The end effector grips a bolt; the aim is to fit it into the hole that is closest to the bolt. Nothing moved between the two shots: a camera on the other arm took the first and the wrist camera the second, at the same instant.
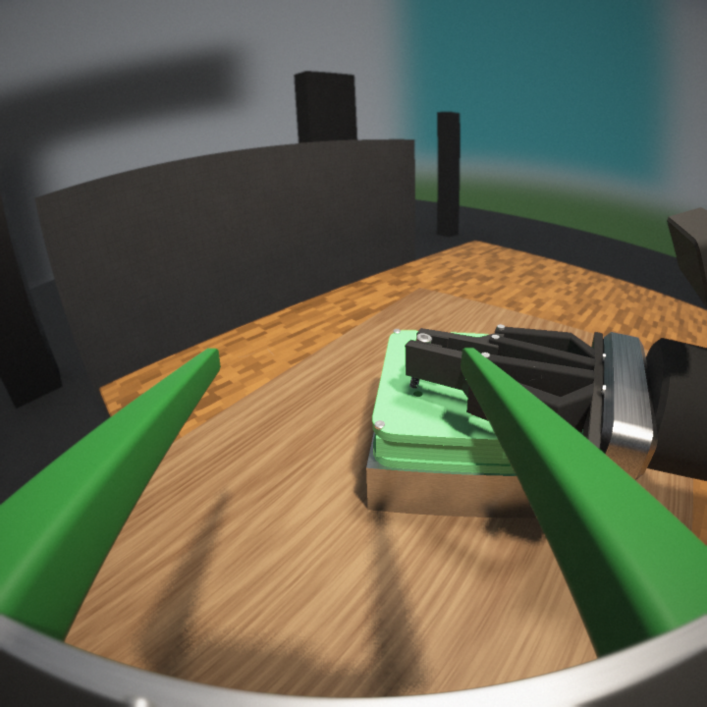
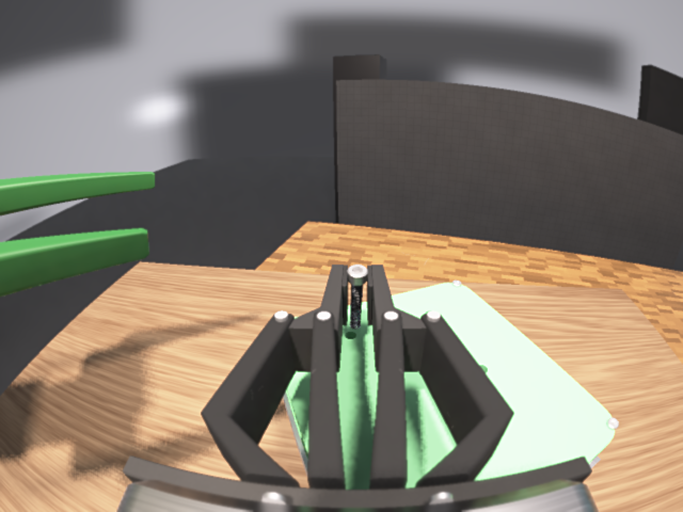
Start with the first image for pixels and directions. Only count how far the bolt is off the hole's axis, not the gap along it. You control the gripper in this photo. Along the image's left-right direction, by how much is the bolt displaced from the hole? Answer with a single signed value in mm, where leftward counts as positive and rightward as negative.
+3.0 mm

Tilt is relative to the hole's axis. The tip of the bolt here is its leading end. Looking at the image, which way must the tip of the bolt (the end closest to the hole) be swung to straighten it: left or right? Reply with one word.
right

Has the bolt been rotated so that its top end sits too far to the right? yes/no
yes

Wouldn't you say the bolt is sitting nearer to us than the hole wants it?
No

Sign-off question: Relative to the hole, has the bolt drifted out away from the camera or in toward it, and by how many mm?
Out away from the camera, 3.8 mm
